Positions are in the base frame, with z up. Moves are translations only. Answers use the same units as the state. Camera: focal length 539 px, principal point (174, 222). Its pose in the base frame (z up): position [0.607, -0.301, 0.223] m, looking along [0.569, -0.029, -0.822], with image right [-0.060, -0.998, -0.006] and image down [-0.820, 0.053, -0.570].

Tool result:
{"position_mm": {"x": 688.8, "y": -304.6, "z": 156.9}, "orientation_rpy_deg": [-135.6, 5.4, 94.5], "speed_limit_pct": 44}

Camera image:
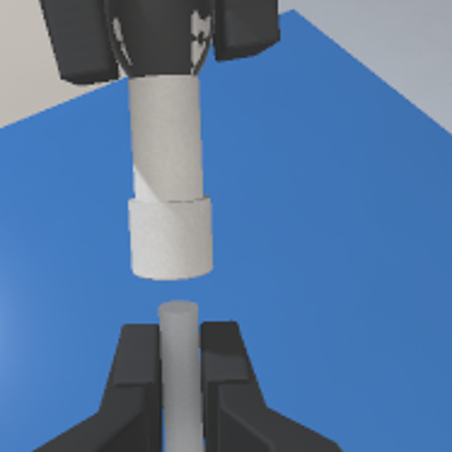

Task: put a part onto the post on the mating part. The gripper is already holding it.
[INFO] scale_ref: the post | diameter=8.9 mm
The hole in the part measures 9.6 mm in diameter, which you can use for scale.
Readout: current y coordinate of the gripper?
-304.6
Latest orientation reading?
[-135.6, 5.4, 94.5]
